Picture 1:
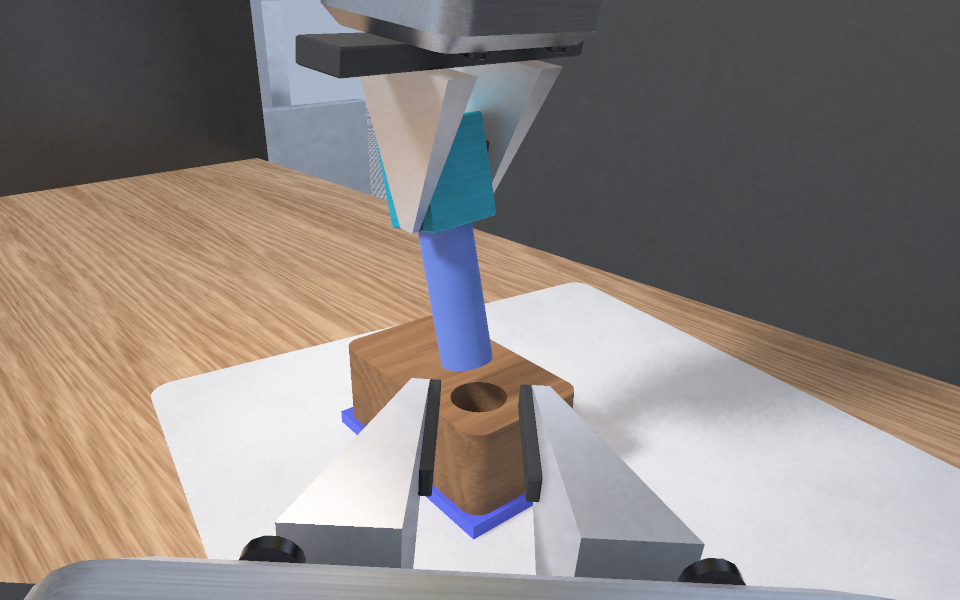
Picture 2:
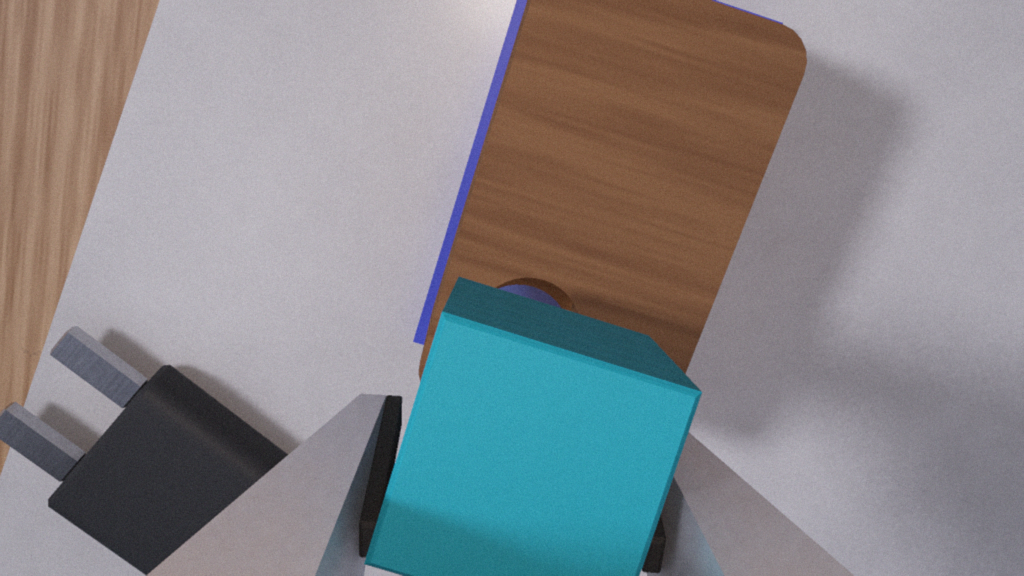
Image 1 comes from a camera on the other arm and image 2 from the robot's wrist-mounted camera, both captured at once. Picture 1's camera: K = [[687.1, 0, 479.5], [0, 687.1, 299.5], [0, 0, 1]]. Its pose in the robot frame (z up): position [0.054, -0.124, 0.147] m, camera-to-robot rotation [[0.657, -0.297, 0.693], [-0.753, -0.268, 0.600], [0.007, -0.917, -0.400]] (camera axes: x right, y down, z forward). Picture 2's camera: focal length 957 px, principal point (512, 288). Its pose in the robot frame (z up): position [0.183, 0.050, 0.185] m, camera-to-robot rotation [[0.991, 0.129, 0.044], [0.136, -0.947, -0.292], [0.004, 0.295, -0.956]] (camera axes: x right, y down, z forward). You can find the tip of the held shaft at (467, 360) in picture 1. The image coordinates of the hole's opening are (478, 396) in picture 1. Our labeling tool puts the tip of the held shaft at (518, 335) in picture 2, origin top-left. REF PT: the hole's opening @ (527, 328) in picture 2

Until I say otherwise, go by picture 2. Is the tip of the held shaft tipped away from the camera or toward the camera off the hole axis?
away
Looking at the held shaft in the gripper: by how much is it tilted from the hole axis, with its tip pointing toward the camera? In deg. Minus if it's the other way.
-11
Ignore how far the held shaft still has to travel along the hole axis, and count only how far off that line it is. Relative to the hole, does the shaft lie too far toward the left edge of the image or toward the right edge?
It lies too far toward the left edge.
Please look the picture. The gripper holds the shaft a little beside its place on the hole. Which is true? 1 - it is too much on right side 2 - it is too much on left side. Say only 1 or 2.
2
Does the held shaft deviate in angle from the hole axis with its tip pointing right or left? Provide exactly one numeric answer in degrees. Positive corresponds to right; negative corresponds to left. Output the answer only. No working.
-1
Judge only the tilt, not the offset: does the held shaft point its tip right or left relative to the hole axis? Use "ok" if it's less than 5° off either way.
ok
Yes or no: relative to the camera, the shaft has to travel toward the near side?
No
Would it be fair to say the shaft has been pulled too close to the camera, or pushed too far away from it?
pulled
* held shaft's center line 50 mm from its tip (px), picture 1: (440, 198)
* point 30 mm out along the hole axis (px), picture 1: (479, 309)
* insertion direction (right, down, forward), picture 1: [-0.01, 0.92, 0.40]
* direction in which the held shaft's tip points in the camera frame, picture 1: [0.15, 0.94, 0.30]
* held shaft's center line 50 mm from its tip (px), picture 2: (525, 413)
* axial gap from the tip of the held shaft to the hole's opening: 12.6 mm
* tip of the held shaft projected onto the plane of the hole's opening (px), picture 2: (517, 309)
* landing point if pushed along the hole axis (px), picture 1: (467, 395)
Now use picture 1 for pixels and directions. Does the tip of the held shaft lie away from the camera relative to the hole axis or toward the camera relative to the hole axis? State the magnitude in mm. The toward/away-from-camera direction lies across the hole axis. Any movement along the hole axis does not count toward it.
away, 0.5 mm
